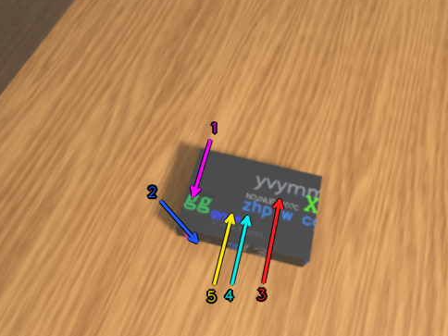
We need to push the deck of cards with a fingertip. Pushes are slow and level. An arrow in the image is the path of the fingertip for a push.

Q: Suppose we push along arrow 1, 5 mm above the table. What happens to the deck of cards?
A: It slides, and turns counterclockwise by about 40° (seen from above).
